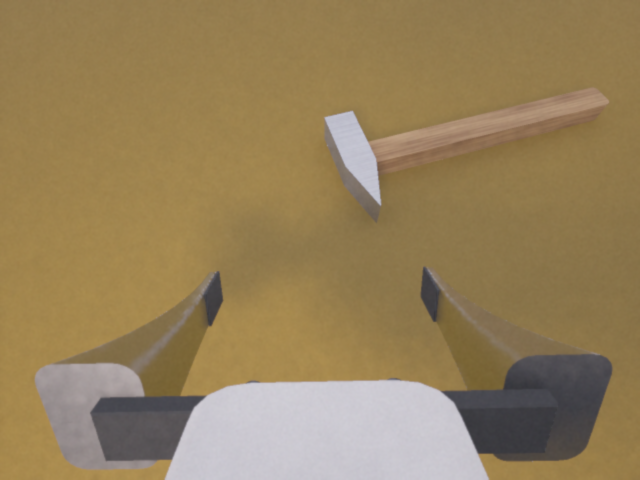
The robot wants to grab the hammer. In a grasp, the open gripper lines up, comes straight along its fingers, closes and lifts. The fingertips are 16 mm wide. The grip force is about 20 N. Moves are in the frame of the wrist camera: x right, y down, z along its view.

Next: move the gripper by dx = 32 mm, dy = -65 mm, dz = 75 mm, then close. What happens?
It's held firmly, and lifts cleanly.

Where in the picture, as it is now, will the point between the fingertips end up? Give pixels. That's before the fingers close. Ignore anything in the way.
(369, 172)
